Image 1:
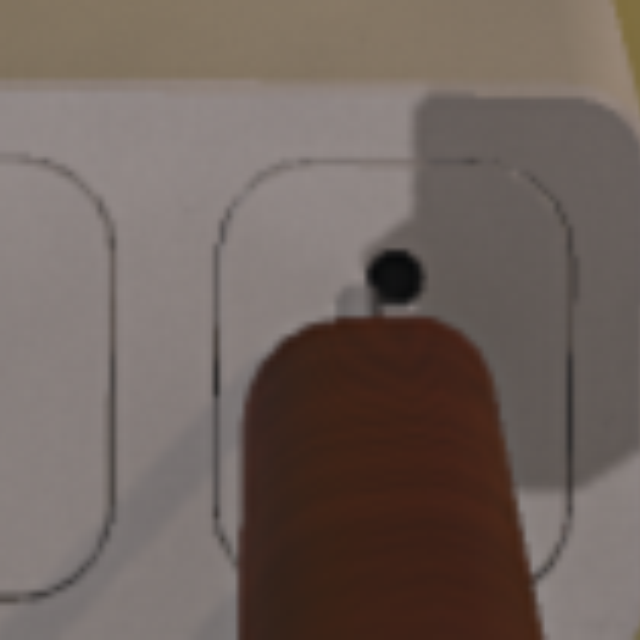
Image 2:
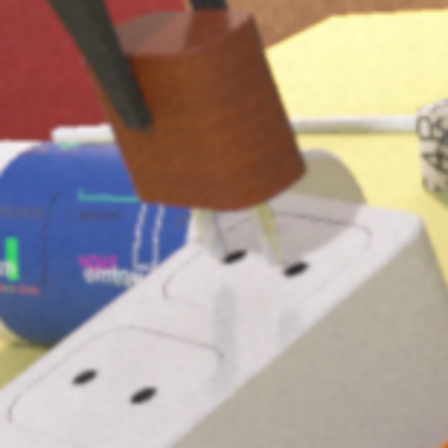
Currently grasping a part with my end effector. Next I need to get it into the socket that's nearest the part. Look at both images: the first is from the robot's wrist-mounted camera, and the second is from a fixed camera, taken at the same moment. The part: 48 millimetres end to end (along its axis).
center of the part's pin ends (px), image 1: [357, 413]
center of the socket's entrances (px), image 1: [393, 382]
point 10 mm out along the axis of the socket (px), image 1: [393, 473]
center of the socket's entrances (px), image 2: [265, 263]
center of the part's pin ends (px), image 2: [248, 258]
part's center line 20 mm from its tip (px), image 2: [214, 168]
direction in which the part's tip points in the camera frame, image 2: [0.32, 0.86, 0.40]
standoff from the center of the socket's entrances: 3 mm
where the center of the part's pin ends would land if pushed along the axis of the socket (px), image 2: [254, 272]
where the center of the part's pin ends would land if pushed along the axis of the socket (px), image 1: [358, 384]
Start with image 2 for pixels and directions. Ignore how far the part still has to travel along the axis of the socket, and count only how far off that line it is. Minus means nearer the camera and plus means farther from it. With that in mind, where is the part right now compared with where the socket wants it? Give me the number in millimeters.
-2 mm
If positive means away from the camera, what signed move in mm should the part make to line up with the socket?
+2 mm
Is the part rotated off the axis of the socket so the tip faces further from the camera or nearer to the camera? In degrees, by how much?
4.6° nearer
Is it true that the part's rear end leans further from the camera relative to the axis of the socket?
yes
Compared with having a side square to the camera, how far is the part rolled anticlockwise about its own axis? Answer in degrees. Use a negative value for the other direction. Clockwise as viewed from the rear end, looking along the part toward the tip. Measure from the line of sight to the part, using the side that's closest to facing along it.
33.8
